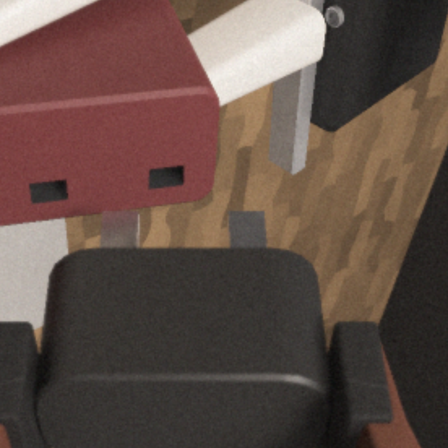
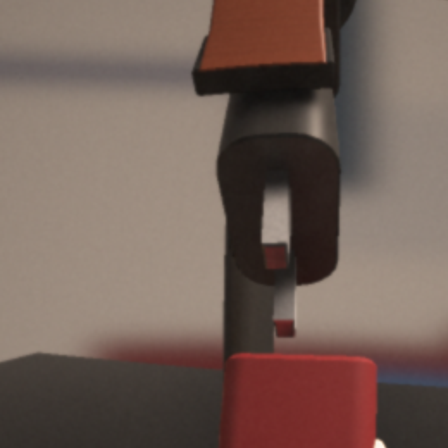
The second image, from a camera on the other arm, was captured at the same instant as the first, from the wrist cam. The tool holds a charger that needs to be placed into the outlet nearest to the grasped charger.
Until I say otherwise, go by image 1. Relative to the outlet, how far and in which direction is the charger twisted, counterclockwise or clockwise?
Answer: It's twisted 3° counterclockwise.

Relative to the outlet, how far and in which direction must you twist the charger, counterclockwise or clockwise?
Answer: Twist it 3° clockwise.

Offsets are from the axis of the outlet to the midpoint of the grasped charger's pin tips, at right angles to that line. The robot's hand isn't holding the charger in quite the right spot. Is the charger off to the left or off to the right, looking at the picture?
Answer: It's off to the right.

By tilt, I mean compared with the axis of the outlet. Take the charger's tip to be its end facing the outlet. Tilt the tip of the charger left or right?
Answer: Left

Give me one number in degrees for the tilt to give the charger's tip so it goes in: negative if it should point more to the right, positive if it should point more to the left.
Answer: +15°

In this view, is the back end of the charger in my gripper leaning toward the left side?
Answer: Yes

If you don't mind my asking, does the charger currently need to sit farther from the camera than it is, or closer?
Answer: closer

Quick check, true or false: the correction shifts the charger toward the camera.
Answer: True
